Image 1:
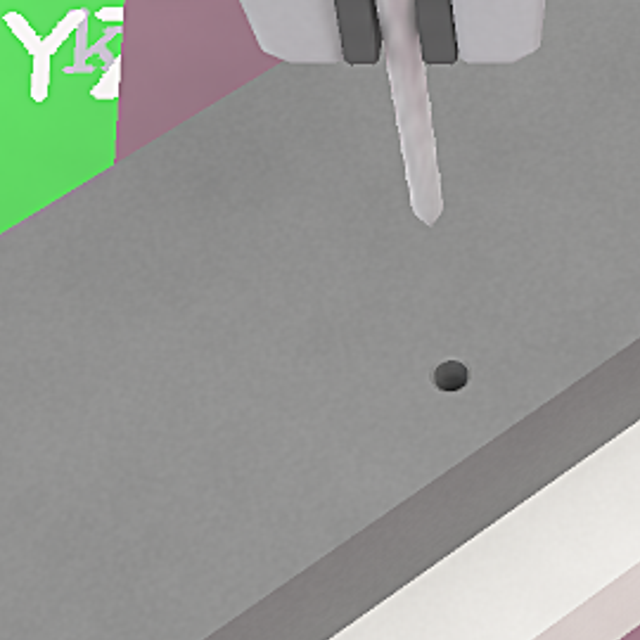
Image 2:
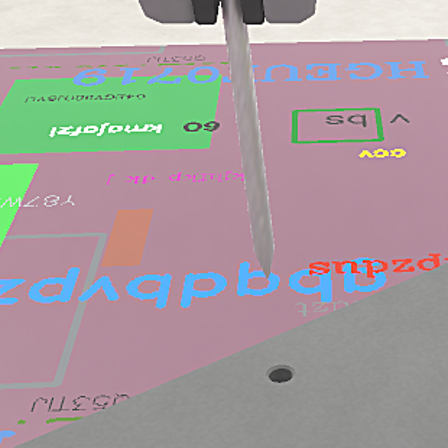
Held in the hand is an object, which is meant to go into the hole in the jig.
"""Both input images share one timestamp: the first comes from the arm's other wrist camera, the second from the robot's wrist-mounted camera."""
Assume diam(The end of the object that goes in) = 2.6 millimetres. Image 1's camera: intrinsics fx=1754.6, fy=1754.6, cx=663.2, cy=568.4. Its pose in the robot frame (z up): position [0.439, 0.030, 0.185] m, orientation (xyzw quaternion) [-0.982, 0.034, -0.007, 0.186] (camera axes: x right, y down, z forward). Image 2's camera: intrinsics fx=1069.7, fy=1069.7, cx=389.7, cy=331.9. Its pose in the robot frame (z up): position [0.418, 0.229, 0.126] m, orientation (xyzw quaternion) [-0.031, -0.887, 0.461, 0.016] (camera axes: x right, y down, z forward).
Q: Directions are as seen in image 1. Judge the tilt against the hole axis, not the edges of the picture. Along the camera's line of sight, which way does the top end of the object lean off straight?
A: Toward the camera
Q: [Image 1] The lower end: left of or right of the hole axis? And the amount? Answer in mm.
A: 1.3 mm right
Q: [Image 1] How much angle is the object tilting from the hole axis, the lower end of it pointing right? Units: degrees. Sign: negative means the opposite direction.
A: -1.5
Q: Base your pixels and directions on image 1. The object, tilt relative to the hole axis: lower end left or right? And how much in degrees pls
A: 1.5 deg left
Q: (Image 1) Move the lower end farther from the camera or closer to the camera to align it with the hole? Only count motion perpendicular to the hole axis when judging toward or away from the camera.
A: closer
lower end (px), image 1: (430, 224)
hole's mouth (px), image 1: (450, 374)
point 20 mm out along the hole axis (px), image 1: (424, 263)
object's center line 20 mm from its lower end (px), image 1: (414, 119)
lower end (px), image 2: (267, 277)
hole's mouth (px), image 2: (280, 373)
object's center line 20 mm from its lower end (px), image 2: (247, 120)
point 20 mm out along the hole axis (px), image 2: (271, 249)
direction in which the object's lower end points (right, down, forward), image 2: [0.07, 0.90, 0.43]
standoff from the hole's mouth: 18.6 mm
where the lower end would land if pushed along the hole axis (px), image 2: (276, 394)
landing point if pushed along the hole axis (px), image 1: (454, 330)
